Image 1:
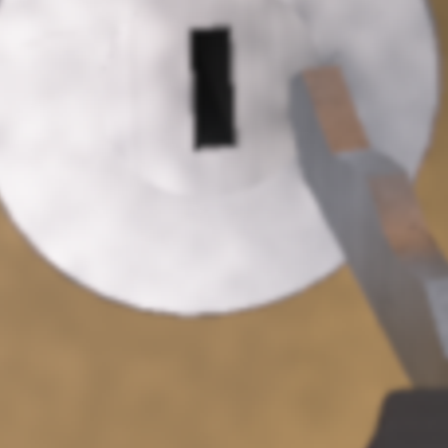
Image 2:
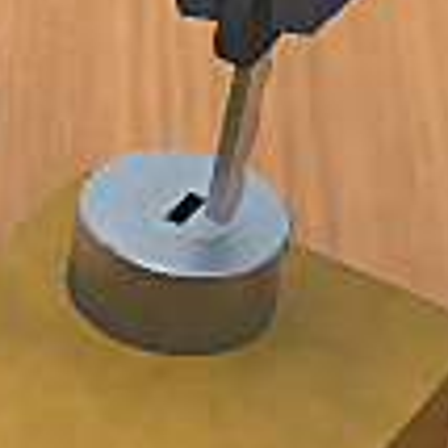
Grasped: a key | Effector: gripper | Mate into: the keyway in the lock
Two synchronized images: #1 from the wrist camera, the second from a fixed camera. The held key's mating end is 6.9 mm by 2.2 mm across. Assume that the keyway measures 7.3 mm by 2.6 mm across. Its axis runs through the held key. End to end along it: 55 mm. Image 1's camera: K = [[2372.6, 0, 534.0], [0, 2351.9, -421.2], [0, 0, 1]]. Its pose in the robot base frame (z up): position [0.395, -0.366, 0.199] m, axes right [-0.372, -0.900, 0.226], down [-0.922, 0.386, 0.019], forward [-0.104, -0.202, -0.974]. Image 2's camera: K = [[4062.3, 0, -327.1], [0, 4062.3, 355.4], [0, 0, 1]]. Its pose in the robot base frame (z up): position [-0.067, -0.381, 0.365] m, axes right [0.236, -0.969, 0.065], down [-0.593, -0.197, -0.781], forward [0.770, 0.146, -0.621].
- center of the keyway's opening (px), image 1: [212, 87]
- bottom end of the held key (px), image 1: [307, 95]
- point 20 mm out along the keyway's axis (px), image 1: [250, 178]
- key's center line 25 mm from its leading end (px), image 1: [434, 318]
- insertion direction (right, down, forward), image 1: [-0.23, -0.02, 0.97]
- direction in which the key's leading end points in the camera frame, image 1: [-0.33, -0.24, 0.91]
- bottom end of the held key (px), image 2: [221, 217]
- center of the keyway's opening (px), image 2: [185, 209]
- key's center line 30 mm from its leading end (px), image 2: [255, 60]
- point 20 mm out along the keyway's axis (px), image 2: [208, 80]
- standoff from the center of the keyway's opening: 1.6 mm
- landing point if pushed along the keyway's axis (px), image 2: [219, 227]
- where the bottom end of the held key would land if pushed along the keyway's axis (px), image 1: [303, 89]
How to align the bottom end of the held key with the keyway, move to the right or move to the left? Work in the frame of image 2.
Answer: left
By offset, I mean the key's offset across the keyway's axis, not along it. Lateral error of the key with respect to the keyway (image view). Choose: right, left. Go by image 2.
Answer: Right
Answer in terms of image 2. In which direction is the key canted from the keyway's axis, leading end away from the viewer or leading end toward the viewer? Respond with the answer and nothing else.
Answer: away
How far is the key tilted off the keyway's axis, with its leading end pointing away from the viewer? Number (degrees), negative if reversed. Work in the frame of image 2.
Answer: 14
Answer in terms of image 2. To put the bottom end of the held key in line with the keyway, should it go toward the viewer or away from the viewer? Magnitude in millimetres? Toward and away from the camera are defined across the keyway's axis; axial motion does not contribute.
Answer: away, 2.5 mm
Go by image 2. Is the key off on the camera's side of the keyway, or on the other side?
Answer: the camera's side
